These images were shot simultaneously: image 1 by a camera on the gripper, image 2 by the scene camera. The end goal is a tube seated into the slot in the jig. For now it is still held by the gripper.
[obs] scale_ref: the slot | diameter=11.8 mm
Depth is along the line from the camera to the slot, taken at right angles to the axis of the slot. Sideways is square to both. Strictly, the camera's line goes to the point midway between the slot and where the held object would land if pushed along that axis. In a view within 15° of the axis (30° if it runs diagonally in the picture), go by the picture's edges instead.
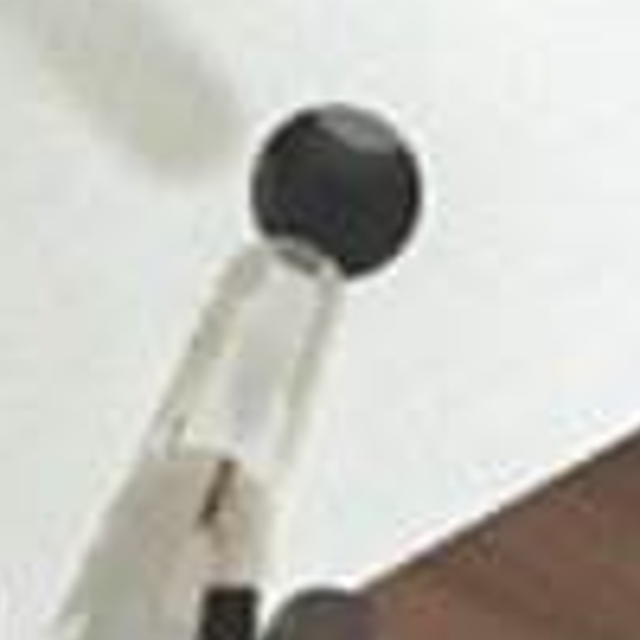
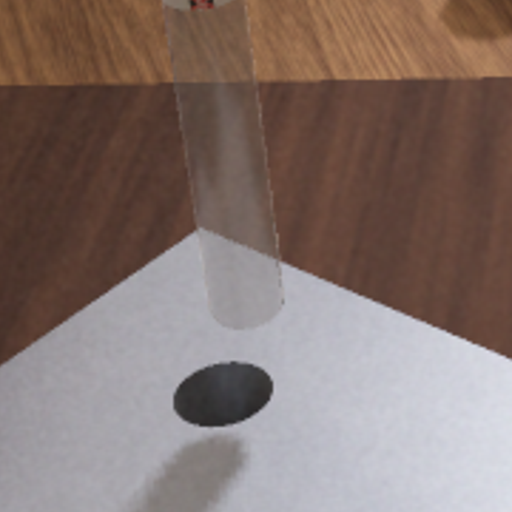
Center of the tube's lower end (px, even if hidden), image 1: [281, 303]
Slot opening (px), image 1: [336, 192]
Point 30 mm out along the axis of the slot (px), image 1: [288, 319]
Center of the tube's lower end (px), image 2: [247, 308]
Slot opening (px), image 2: [223, 393]
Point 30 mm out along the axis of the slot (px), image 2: [191, 183]
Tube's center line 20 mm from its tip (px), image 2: [227, 163]
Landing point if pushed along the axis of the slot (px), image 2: [260, 394]
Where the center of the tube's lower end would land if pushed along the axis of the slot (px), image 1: [302, 250]

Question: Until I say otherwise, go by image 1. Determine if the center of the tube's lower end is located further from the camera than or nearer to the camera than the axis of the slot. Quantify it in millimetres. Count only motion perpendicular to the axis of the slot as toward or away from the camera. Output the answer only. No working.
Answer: 4.4 mm further

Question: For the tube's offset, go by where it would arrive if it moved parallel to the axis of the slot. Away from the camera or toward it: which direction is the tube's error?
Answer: Away from the camera.

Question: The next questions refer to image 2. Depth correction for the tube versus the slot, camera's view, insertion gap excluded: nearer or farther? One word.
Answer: farther
